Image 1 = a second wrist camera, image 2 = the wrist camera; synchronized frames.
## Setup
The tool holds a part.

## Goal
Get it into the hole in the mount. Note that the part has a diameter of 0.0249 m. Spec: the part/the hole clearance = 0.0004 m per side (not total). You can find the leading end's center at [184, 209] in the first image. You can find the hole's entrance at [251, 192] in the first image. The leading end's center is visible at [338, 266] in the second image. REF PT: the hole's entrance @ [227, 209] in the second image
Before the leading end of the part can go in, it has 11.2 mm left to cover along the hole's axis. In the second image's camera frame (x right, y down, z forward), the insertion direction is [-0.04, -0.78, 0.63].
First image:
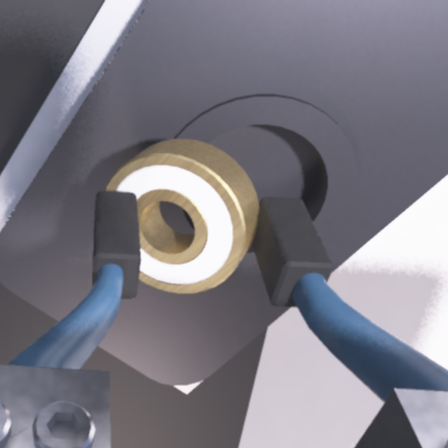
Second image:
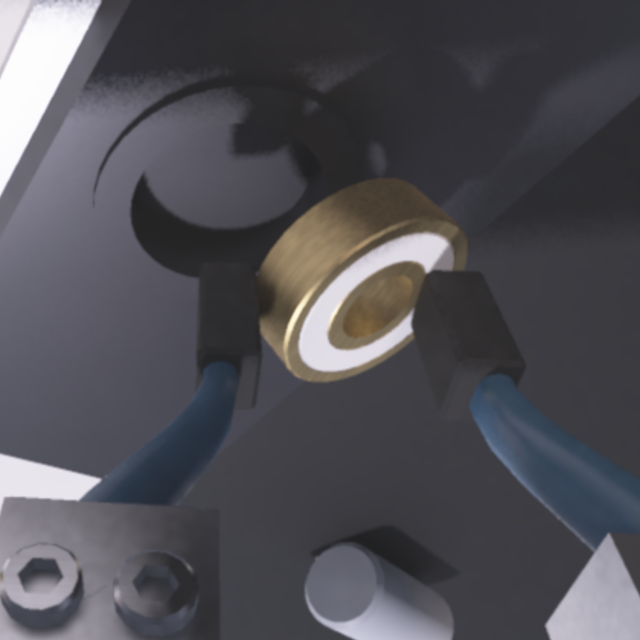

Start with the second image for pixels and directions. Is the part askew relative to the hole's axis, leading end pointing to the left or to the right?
Left
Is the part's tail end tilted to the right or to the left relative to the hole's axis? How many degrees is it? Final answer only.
Right, 21°
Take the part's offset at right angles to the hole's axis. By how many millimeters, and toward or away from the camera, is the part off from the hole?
4 mm away from the camera.
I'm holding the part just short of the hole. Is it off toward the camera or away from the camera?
It's off away from the camera.
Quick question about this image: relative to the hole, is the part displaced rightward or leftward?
It's displaced rightward.
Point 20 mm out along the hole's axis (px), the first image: [266, 243]
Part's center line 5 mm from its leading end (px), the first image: [173, 220]
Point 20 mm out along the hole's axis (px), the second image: [249, 321]
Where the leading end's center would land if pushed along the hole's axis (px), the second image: [320, 208]
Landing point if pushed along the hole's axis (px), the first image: [184, 184]
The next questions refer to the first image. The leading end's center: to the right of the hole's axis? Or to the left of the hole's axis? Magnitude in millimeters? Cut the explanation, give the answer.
Left, 12 mm
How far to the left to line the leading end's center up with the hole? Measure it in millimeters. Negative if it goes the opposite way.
-12
